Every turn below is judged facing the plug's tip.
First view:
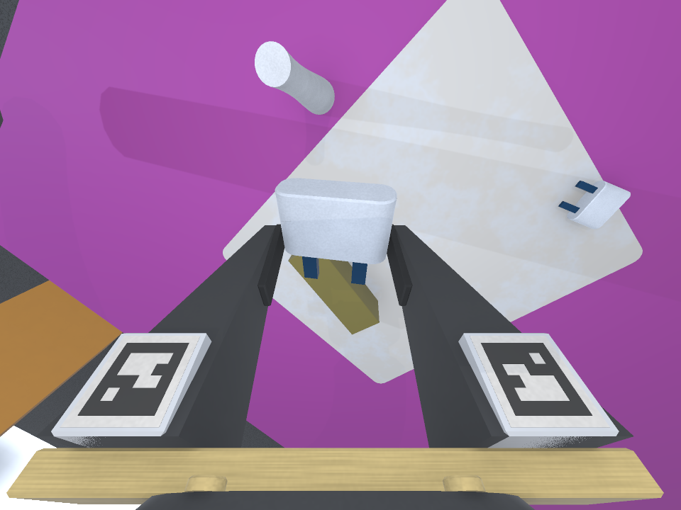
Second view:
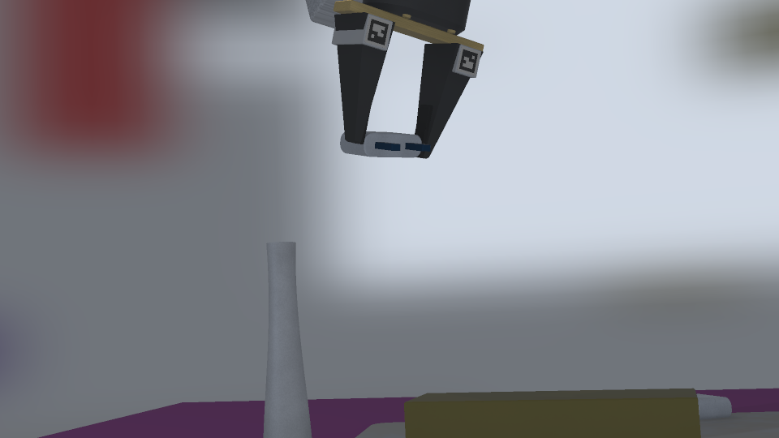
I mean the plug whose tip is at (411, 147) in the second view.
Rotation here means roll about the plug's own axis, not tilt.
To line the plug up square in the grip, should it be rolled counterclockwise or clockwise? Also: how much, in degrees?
Clockwise, 9°
